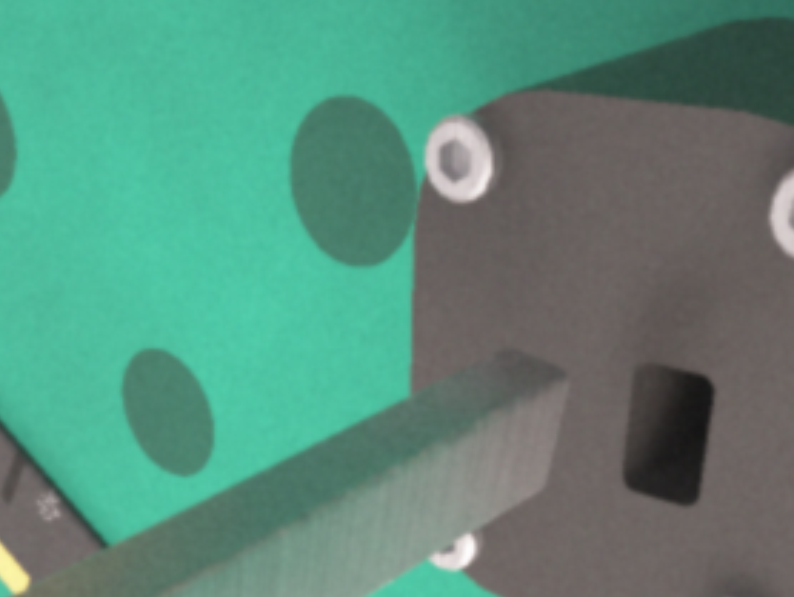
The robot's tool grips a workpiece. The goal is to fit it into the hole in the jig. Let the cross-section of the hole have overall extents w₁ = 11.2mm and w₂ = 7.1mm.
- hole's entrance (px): (666,435)
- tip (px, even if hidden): (528,416)
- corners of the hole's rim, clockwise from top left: (634,358), (717,377), (697,510), (620,488)
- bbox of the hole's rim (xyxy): [620, 358, 717, 510]
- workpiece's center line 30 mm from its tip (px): (271,560)
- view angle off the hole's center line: 34°
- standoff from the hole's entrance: 10 mm
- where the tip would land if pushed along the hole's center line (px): (595,379)
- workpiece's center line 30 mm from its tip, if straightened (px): (271,560)

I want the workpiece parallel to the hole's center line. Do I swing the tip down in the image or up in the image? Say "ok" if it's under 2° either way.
ok

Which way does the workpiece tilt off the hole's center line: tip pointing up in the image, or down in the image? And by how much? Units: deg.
0°

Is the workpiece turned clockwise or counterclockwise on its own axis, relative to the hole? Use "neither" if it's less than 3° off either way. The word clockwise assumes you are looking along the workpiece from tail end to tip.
clockwise

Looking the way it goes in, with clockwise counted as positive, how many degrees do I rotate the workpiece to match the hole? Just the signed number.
-9

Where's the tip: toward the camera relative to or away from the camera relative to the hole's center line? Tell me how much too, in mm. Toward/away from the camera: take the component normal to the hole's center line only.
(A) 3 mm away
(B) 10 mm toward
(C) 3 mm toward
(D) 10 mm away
A

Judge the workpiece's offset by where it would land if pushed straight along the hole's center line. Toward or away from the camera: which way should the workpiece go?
Toward the camera
